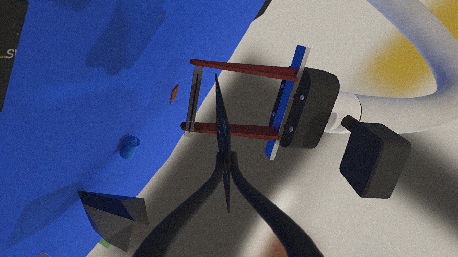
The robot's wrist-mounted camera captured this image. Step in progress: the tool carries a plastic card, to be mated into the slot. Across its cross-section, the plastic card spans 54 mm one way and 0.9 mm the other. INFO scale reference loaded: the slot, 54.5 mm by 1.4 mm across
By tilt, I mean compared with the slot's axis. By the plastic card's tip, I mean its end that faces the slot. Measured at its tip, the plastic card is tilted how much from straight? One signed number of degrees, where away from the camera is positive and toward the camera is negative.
-5°
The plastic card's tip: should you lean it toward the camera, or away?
away
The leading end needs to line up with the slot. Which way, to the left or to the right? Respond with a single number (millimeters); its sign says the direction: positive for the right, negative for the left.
-19.3
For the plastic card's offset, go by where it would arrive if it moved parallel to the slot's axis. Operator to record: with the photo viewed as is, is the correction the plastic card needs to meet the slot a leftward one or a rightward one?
Leftward
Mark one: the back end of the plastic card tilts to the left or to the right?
right
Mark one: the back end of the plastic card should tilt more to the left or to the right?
left
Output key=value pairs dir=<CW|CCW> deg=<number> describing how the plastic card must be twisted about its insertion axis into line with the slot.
dir=CW deg=12
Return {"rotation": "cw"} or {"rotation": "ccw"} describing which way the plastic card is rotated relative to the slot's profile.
{"rotation": "ccw"}
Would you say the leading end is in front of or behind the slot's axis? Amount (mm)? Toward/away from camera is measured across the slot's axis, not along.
4.3 mm in front
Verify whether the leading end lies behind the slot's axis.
no
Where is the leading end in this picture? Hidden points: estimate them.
(216, 105)
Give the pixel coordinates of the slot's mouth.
(192, 105)
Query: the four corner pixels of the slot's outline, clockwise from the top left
(196, 74), (198, 75), (189, 133), (187, 133)
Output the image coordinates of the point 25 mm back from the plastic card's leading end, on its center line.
(218, 119)
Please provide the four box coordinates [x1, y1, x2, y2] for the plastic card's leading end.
[215, 75, 217, 132]
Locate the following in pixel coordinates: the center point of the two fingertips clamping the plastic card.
(226, 154)
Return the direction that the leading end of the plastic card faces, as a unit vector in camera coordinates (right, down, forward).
[-0.11, -0.48, 0.87]
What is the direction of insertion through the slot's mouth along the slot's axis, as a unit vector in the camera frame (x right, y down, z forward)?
[-0.05, -0.40, 0.91]
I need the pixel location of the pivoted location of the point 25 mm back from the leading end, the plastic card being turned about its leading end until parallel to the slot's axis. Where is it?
(216, 117)
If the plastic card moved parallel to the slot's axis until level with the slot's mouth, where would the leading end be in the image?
(216, 102)
